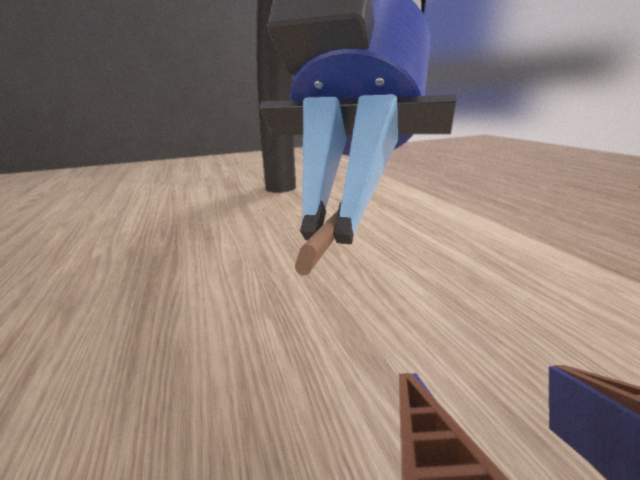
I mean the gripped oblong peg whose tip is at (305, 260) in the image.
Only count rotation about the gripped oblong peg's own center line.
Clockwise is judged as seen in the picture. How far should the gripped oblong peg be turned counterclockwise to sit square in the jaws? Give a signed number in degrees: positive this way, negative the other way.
18
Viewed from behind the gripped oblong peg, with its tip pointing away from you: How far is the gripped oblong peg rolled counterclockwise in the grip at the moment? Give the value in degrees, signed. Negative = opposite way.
18
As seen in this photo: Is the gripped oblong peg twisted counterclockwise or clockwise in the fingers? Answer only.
clockwise
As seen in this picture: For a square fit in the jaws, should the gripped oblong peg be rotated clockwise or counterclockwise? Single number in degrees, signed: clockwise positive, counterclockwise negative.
-18
